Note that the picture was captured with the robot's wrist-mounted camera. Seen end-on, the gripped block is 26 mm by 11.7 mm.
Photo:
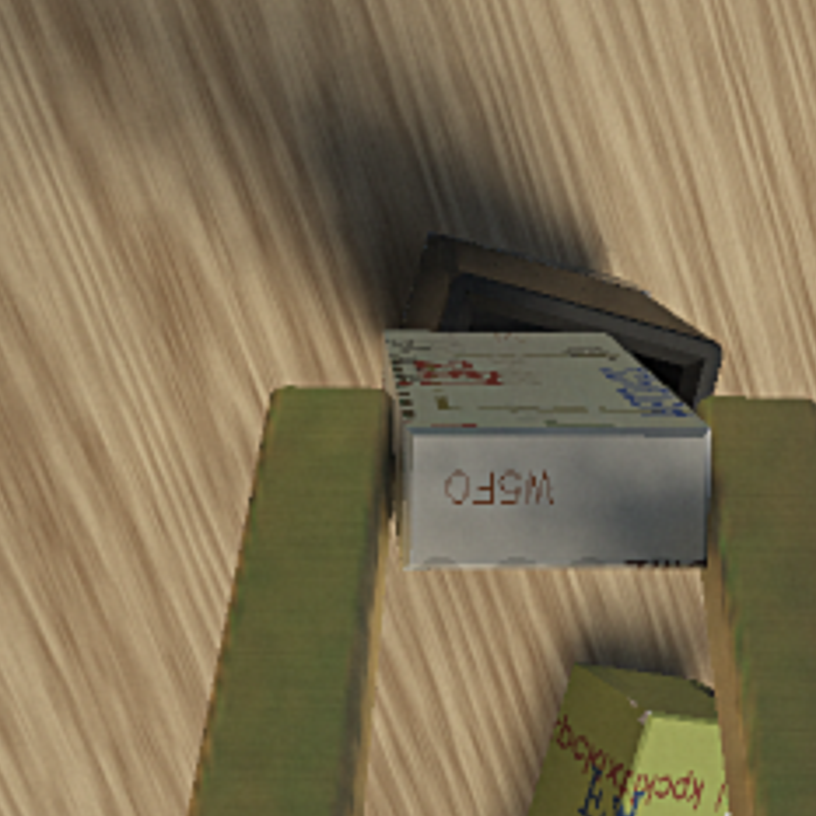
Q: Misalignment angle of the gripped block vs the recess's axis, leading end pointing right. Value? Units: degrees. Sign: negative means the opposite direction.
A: 0
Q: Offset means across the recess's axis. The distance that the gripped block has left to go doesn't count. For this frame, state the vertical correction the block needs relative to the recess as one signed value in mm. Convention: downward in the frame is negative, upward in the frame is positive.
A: -2.5 mm
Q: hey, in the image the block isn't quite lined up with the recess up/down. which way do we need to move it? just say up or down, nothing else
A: down
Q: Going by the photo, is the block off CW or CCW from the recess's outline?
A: It's off 15° CCW.
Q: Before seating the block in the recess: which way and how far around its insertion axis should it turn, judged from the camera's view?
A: clockwise 15°
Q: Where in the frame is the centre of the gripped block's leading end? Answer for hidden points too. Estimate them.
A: (493, 382)
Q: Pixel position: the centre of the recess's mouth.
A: (568, 390)
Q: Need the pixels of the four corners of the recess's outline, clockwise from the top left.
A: (476, 309), (687, 368), (660, 470), (448, 412)
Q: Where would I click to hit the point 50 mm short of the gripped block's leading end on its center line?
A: (545, 476)
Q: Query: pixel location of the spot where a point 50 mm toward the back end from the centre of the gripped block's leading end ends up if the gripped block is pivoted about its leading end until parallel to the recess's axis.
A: (545, 476)
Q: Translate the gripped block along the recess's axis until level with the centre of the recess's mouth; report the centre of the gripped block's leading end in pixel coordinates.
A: (487, 370)
